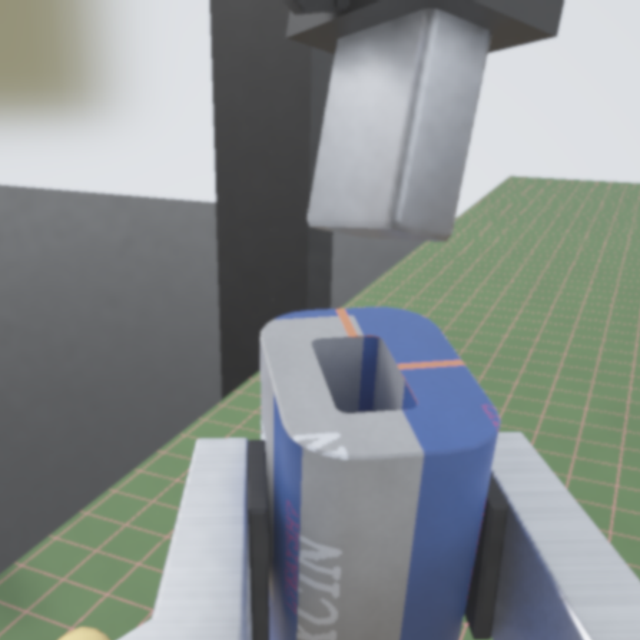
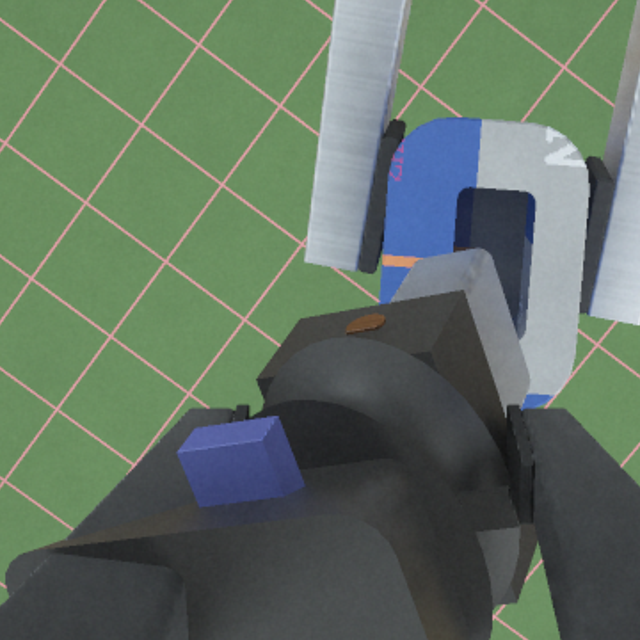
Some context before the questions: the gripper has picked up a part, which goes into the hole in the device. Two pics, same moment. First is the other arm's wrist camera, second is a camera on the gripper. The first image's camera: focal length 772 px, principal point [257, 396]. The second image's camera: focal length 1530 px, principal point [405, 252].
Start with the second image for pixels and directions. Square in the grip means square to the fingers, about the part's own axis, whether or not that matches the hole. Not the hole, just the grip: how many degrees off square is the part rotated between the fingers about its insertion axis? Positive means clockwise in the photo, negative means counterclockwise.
-19°
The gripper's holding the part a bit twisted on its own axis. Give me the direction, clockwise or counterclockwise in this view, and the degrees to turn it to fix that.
Clockwise, 19°
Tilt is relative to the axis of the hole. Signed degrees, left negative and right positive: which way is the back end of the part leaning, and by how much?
-14°
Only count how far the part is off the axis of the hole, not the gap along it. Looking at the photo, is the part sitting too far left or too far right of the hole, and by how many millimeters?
Too far left, 2 mm
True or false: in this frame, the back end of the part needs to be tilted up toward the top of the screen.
True
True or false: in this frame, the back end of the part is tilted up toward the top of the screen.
False
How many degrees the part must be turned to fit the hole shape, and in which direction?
19° clockwise
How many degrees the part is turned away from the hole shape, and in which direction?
19° counterclockwise
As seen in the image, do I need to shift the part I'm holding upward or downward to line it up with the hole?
upward
